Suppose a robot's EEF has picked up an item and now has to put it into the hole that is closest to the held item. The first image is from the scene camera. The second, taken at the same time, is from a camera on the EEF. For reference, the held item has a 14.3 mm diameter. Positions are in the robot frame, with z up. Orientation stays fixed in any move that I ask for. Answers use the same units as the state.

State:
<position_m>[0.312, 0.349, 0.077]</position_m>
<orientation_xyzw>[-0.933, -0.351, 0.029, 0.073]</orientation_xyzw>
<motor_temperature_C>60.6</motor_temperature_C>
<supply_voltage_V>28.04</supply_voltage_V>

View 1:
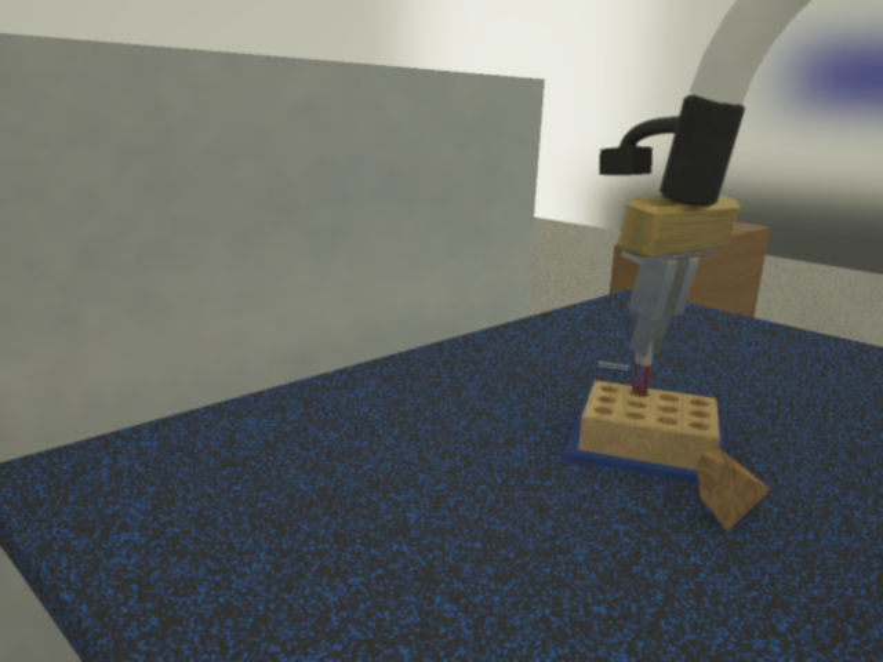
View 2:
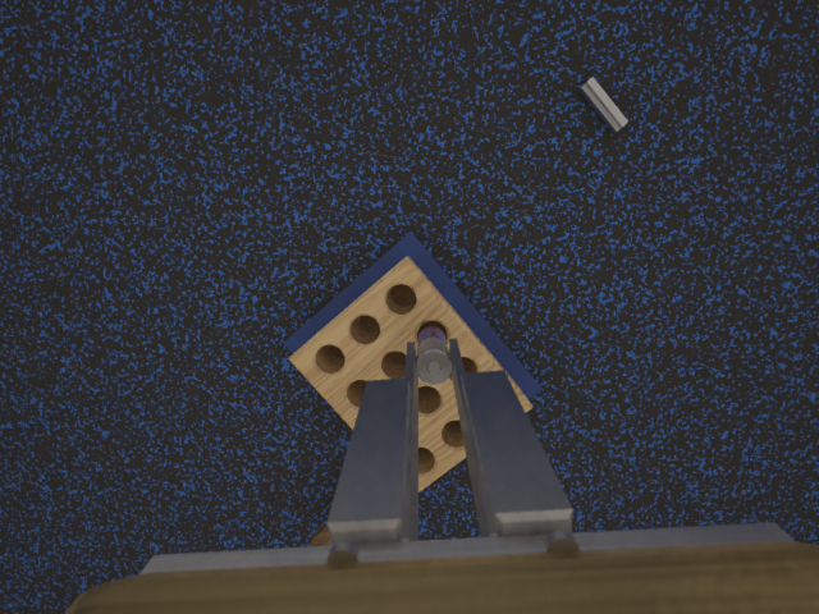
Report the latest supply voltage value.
28.04 V

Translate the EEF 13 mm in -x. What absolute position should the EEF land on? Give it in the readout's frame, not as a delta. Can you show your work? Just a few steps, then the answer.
Now at [0.312, 0.349, 0.077]
Move by [-0.013, 0.000, 0.000]
x: 0.312 - 0.013 = 0.299
y: 0.349 + 0.000 = 0.349
z: 0.077 + 0.000 = 0.077
Answer: [0.299, 0.349, 0.077]
